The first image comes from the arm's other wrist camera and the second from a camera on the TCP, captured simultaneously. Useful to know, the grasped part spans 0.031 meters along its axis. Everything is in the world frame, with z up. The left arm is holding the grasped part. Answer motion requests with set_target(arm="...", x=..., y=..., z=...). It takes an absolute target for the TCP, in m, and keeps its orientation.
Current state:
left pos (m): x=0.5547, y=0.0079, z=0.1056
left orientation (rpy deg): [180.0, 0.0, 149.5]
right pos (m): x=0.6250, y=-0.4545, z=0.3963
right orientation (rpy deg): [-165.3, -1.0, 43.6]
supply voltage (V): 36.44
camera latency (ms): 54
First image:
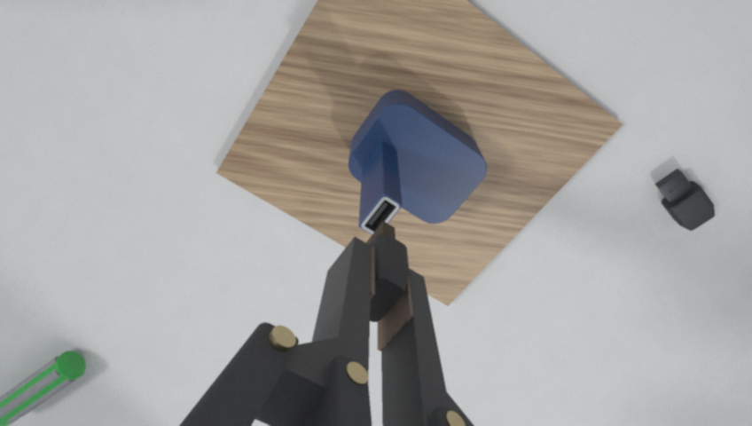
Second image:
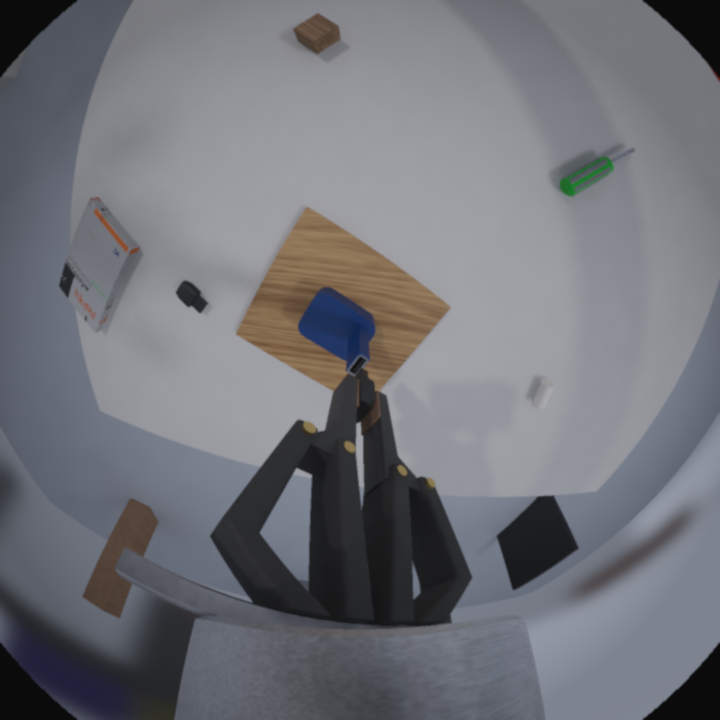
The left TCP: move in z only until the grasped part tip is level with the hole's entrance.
set_target(arm="left", x=0.5547, y=0.0079, z=0.0924)
